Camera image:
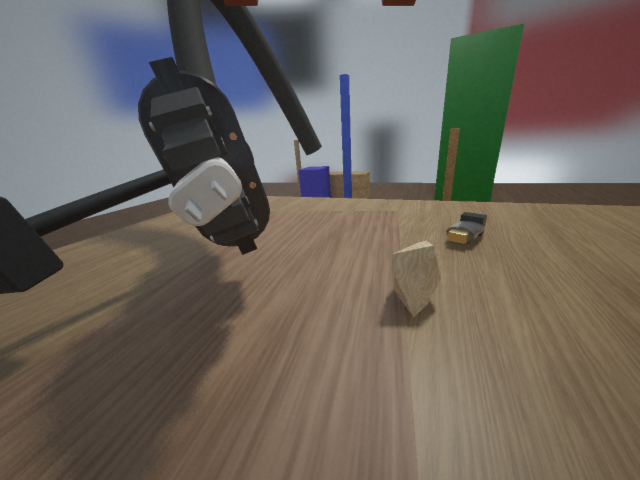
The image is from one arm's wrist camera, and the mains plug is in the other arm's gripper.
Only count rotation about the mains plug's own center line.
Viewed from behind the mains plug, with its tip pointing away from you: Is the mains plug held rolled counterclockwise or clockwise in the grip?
clockwise
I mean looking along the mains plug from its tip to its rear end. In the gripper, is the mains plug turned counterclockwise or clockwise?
counterclockwise
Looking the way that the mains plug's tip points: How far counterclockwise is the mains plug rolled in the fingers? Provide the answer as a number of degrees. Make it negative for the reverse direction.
-19
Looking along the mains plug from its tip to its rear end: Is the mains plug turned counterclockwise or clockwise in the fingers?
counterclockwise
